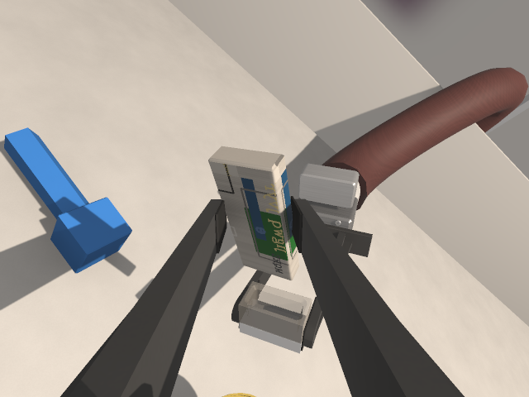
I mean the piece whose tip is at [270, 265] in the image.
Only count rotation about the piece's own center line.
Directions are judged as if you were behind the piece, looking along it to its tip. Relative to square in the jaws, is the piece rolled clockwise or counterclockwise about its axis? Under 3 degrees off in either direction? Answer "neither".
clockwise
